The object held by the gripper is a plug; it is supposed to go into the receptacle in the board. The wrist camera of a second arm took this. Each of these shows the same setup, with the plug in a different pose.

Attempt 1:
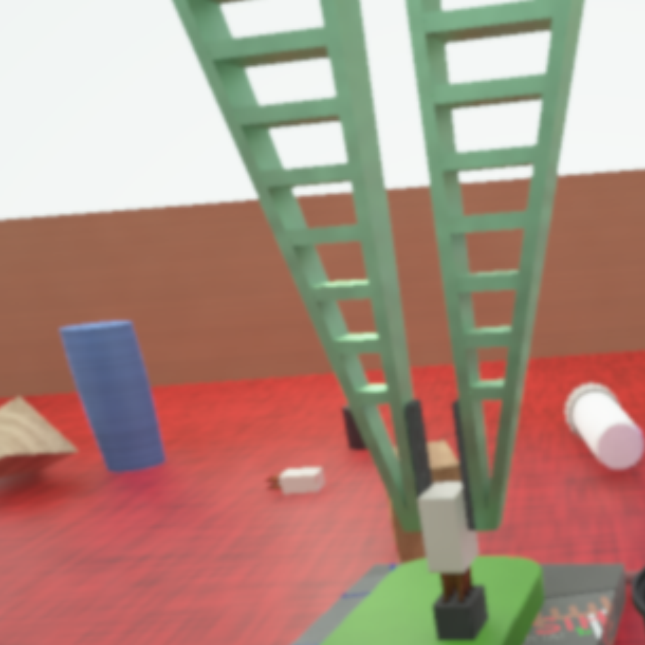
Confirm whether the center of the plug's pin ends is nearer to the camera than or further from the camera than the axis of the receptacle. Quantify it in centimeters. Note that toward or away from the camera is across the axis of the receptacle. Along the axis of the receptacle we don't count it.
0.0 cm

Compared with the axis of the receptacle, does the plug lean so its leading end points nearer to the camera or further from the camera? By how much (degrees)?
0°

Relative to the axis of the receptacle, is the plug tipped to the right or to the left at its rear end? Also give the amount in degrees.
0°
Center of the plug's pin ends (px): (458, 594)
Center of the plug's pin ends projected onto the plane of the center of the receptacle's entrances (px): (458, 595)
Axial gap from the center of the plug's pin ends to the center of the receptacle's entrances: 0.0 cm

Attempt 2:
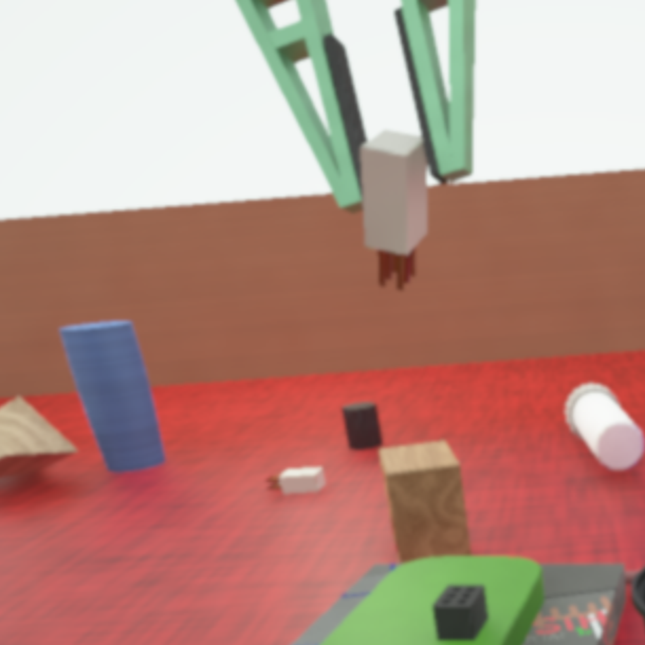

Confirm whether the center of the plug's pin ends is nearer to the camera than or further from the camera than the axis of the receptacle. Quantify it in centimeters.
Further, 0.1 cm

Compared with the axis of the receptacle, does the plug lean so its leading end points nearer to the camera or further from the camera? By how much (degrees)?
Further, 21°

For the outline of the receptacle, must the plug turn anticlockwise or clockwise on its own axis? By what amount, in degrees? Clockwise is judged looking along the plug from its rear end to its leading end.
0°

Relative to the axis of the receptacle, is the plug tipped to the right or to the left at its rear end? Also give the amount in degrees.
Right, 7°
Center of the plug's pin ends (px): (397, 280)
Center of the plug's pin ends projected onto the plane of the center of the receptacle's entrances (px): (443, 595)
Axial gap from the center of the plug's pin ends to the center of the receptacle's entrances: 6.6 cm

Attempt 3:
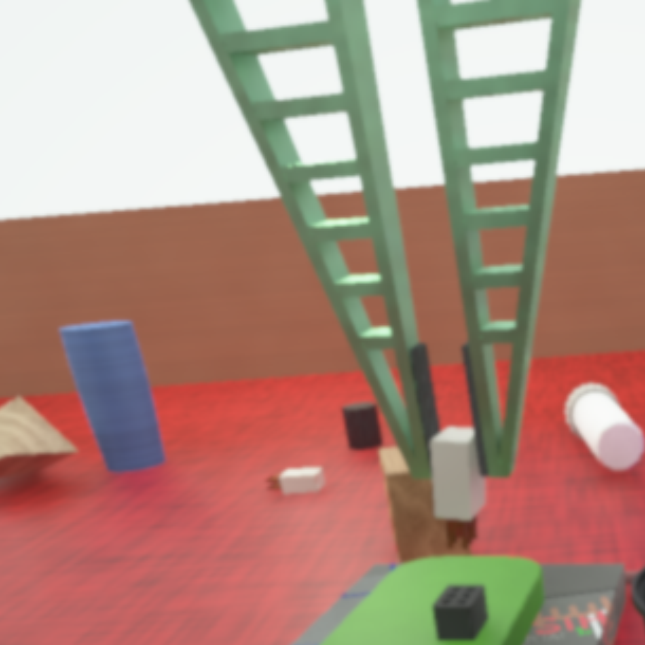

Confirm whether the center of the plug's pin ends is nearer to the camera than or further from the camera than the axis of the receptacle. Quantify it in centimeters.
Further, 0.3 cm

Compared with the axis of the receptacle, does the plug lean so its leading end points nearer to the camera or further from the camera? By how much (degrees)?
Further, 2°

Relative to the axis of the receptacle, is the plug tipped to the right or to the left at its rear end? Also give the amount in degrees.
Right, 4°
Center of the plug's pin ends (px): (462, 542)
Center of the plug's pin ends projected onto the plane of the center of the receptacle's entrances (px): (468, 589)
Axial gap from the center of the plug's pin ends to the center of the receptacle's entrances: 1.1 cm

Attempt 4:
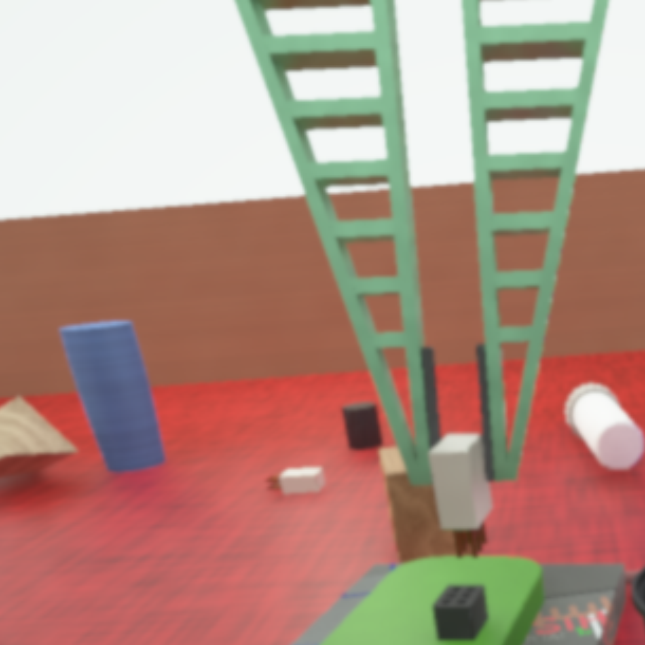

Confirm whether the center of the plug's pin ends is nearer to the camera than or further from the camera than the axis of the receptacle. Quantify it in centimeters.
Nearer, 0.1 cm

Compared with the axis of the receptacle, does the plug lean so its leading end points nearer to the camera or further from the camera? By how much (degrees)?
Further, 4°

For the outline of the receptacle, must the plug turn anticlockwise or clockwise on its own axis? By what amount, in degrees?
Anticlockwise, 1°

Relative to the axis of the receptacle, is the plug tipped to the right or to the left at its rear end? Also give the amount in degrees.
Left, 2°
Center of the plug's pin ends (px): (472, 550)
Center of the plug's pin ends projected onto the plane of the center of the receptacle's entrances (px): (478, 594)
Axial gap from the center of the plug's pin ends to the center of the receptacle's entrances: 1.0 cm

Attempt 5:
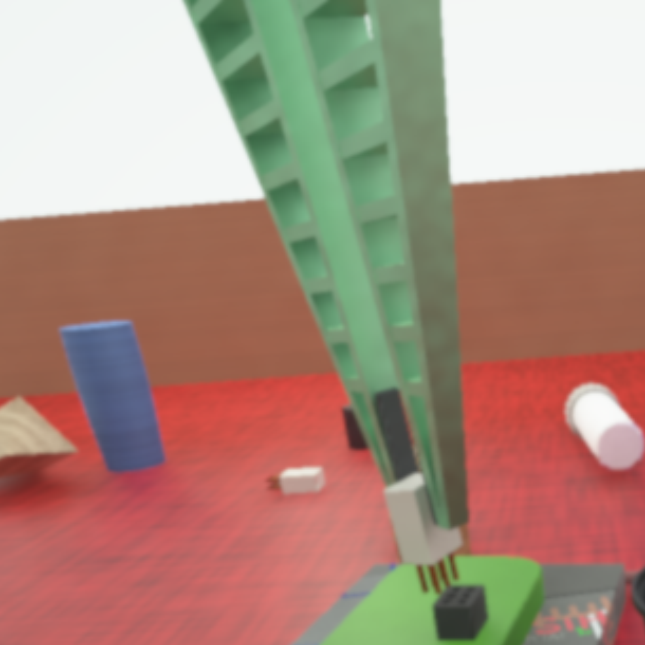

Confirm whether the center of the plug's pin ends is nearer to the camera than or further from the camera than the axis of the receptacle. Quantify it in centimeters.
0.0 cm

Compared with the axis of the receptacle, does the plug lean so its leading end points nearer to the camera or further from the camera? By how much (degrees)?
Nearer, 1°

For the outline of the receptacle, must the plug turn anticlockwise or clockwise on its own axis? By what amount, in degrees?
Anticlockwise, 17°

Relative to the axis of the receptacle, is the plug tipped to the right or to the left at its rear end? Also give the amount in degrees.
Left, 6°
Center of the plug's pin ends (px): (441, 586)
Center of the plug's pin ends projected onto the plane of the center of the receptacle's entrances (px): (443, 597)
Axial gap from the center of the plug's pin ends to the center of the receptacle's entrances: 0.3 cm

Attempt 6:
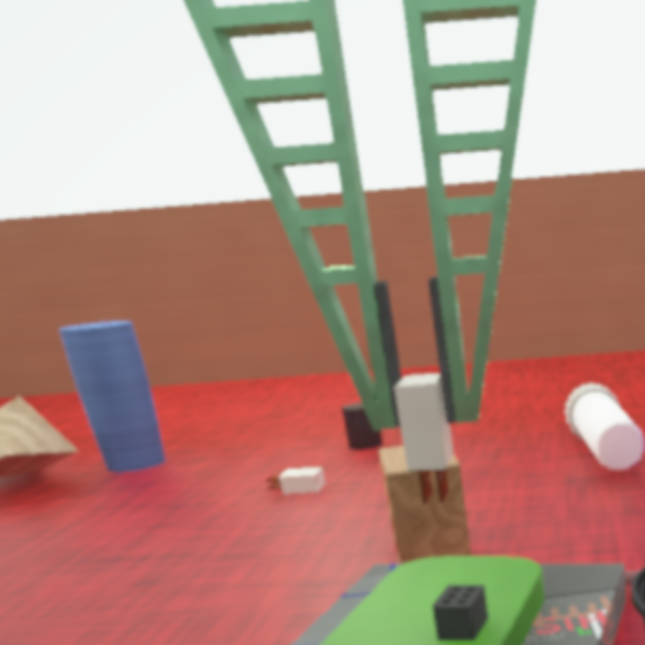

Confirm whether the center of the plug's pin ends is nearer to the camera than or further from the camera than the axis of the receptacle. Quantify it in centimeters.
Nearer, 0.2 cm

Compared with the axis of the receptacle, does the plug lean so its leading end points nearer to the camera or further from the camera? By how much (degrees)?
0°

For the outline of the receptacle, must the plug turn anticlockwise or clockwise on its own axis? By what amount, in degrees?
Clockwise, 11°

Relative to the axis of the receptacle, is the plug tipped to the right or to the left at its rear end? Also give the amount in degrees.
0°
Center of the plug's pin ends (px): (436, 497)
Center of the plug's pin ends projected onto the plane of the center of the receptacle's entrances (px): (450, 599)
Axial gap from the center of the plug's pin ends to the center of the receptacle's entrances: 2.4 cm

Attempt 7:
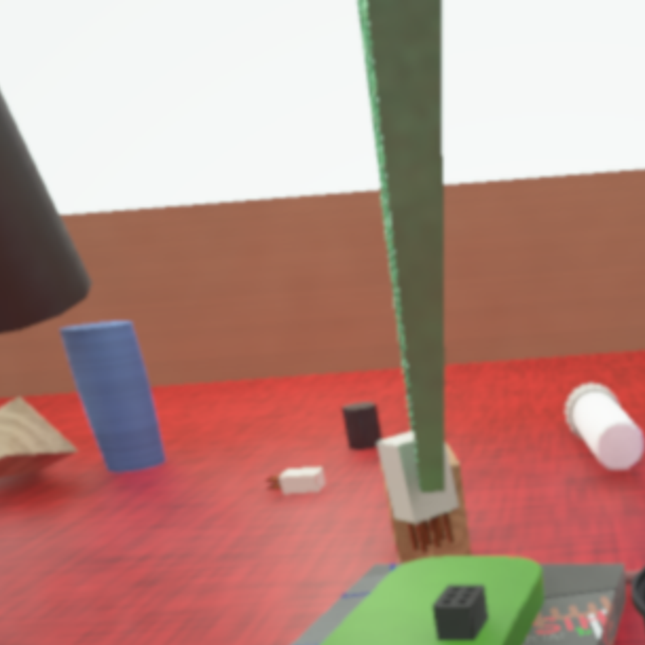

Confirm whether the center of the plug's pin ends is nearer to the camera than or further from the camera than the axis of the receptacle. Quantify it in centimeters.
Further, 0.2 cm

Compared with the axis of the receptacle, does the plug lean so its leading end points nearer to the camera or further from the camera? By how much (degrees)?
Nearer, 2°

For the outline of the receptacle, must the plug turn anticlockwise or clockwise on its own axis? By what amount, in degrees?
Anticlockwise, 37°

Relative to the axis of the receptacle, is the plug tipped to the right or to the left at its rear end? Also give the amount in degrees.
Left, 4°
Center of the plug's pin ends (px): (434, 545)
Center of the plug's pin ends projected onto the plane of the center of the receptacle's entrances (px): (441, 594)
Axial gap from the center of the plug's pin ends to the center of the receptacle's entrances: 1.2 cm
